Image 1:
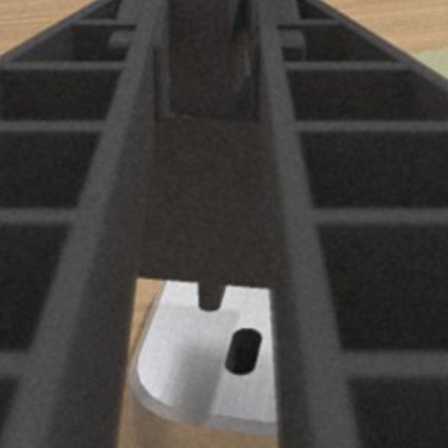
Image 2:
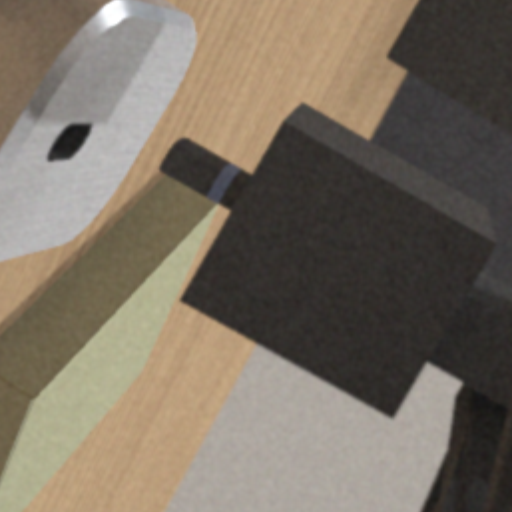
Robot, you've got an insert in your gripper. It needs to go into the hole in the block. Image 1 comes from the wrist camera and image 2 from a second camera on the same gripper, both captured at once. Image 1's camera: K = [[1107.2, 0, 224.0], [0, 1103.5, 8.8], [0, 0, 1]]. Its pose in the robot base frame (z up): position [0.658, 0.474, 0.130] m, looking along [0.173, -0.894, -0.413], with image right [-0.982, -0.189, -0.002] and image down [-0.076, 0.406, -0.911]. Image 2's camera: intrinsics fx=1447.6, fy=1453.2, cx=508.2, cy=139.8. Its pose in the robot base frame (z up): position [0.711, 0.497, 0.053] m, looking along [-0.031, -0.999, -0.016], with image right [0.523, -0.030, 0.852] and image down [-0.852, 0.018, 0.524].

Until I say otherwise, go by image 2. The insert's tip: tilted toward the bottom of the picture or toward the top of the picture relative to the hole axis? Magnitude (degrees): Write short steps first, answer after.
Tip at (171, 152)
30 mm back along its center line: (411, 288)
If it were straight, that would be at (406, 298)
The difference has a component of 11.3 px toward the top of the picture
At about 9.24 px/mm, that's 11.3 / 9.24 = 1.2 mm
Its back end leans asin(1.2 / 30) = 2° that way, so its tip points toward the bottom of the picture
=> 2 degrees down
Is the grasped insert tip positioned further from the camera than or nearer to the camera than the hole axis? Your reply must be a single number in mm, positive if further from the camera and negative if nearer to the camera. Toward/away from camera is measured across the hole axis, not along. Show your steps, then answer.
Image 2: tip at (171, 152), hole at (70, 141)
Image 1: tip at (212, 295), hole at (243, 350)
Let g be the gap along the axis, d the offset away from image 2's camera, and s the offset downward in image 2
s ≈ -4.7 mm
In image 2 it looks 9.5 mm out along the axis: 0.97 g + 0.26 d = 9.5
In image 1 it looks 8.0 mm out along the axis: 0.75 g + 0.62 d - 0.22 s = 8.0
Solving: g = 10.0 mm, d = -0.9 mm
=> -0.9
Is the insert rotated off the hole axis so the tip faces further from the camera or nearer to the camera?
Nearer
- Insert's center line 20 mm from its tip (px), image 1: (212, 176)
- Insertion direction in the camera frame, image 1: [0.00, 0.91, 0.41]
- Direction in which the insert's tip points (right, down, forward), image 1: [0.00, 0.95, 0.30]
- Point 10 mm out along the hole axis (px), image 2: (148, 190)
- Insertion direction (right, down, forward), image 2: [-0.85, -0.52, 0.02]
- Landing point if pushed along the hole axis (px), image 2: (92, 103)
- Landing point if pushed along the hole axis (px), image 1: (213, 347)
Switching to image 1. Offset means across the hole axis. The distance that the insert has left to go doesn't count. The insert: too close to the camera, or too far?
Too far
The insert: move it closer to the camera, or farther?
Closer
